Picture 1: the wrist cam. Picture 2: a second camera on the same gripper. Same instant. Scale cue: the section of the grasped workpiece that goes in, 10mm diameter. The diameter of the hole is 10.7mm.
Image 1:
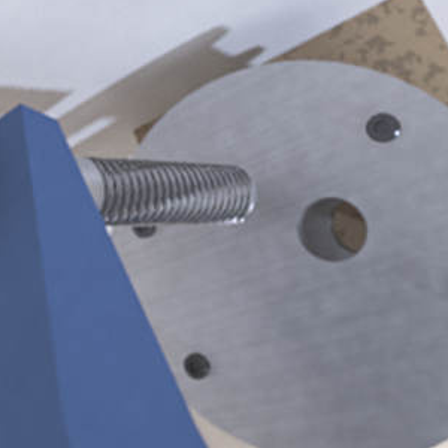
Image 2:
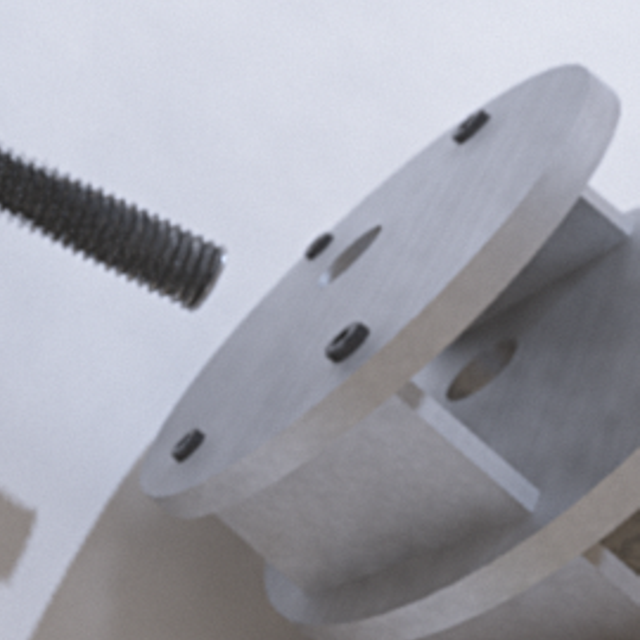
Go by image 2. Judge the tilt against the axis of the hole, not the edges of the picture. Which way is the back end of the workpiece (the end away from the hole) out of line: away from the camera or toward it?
Toward it
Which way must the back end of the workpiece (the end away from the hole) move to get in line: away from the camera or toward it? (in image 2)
Away from the camera
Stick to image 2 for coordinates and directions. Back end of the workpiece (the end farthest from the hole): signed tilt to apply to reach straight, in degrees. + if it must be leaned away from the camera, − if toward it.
8°
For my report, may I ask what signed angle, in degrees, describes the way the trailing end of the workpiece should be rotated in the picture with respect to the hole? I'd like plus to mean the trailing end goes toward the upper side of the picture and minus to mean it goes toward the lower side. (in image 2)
+14°
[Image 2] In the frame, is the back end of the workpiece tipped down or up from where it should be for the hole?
down
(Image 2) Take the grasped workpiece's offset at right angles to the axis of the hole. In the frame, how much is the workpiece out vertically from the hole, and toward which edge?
14 mm, toward the bottom edge
